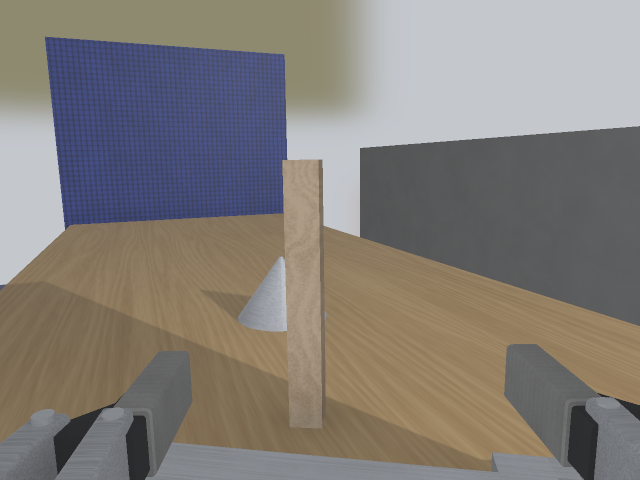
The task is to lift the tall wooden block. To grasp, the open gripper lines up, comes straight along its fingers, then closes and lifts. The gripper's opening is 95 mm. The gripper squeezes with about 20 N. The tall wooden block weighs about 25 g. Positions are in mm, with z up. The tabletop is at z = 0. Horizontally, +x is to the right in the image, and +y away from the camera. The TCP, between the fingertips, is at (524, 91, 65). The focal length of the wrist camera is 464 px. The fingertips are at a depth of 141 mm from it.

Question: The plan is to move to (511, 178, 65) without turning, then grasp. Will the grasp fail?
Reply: No.

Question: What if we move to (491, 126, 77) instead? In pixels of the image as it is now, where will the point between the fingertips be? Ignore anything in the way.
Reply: (252, 302)

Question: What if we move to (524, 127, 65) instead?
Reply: (342, 331)

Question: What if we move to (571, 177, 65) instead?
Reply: (435, 293)

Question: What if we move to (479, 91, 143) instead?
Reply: (184, 110)

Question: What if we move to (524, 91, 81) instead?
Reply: (348, 323)

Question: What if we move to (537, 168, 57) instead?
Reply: (366, 315)

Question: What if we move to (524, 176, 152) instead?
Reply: (336, 109)

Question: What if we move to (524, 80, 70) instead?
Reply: (351, 373)
